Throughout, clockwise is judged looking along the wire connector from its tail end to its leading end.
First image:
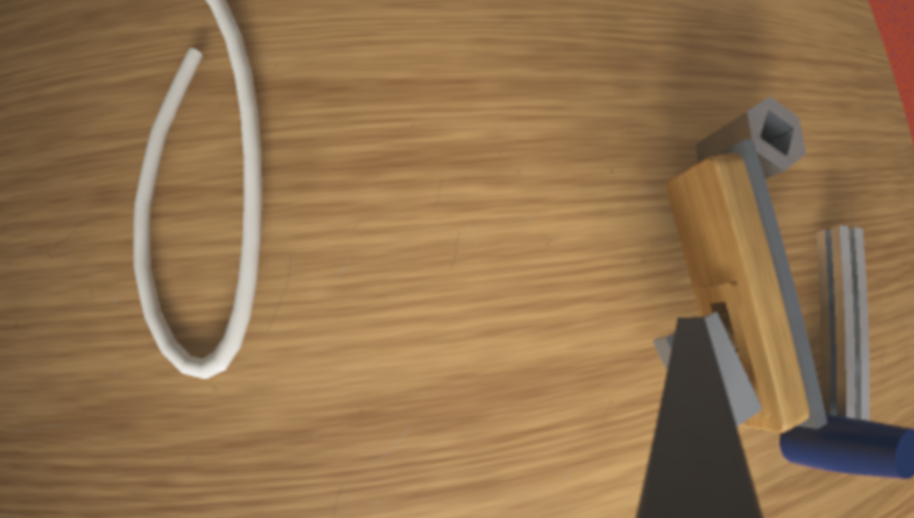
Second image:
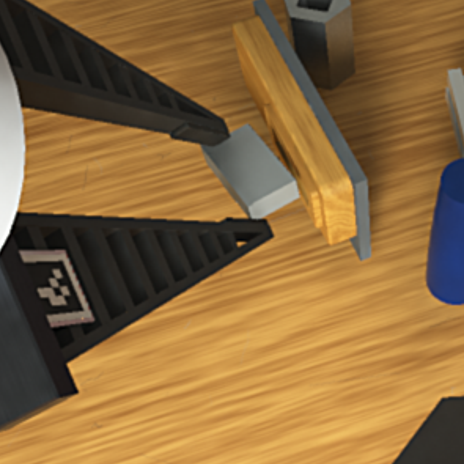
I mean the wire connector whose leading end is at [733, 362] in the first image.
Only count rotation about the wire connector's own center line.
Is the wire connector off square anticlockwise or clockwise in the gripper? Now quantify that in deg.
anticlockwise, 27°
